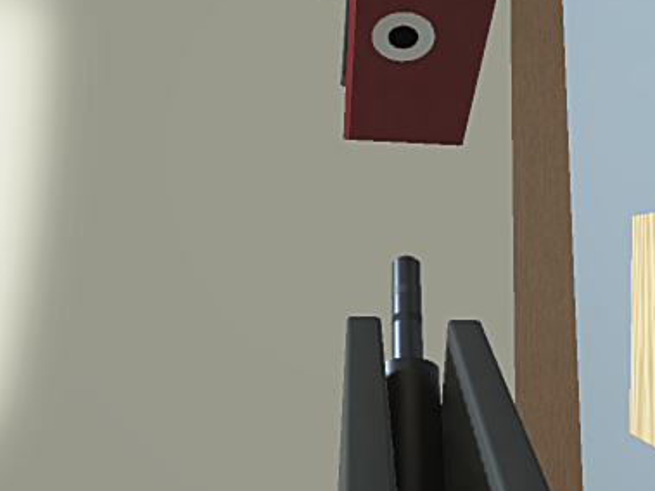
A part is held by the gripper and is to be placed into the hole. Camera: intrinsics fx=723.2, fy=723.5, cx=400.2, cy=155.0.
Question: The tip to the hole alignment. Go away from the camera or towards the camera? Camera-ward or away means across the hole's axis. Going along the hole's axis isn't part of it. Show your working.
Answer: Tip at [406, 260], hole at [403, 37]
Gap along the axis ≈ 24.6 mm
Pushed straight in, it lands at [403, 114]
Its miss has a component of 76.8 px away from the camera
Scale that way ≈ 5.38 px/mm
Offset = 76.8 / 5.38 = 14.3 mm
=> towards

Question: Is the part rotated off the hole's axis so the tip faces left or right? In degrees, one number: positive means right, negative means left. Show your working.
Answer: Tip at [406, 260]
20 mm back along its center line: [408, 426]
If it were straight, that would be at [408, 425]
The difference has a component of 0.0 px right
At about 9.66 px/mm, that's 0.0 / 9.66 = 0.0 mm
Its back end leans asin(0.0 / 20) = 0° that way
=> 0
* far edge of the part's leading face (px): [406, 266]
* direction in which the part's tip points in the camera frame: [-0.01, -0.76, 0.65]
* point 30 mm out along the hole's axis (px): [406, 229]
